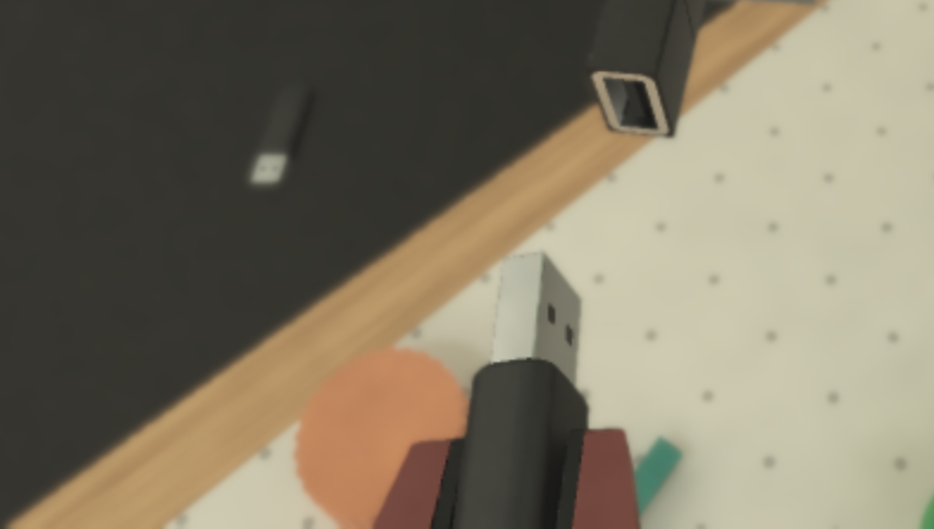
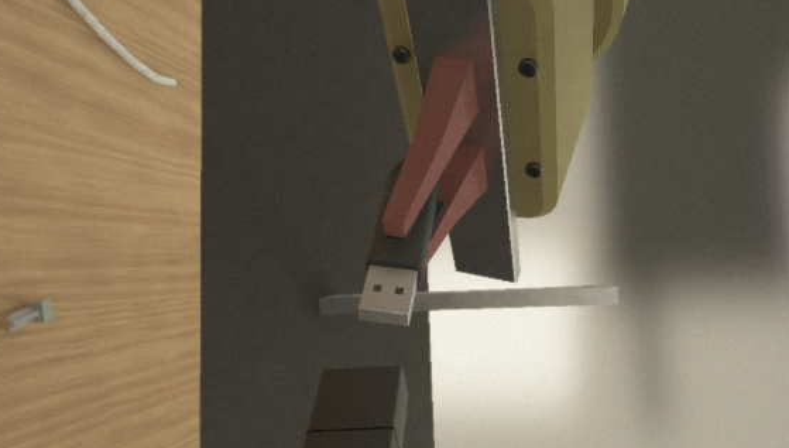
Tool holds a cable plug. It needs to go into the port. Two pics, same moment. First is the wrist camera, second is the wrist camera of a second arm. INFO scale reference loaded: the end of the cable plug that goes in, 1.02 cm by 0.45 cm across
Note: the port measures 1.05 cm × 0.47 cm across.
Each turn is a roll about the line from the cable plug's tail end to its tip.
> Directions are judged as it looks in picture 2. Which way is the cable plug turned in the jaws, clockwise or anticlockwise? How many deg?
clockwise, 10°
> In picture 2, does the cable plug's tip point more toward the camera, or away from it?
toward
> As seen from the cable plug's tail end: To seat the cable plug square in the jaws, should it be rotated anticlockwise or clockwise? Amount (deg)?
clockwise, 10°
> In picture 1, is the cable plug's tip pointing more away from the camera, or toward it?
away
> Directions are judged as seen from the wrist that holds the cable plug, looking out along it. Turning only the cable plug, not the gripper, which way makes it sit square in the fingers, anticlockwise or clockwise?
clockwise
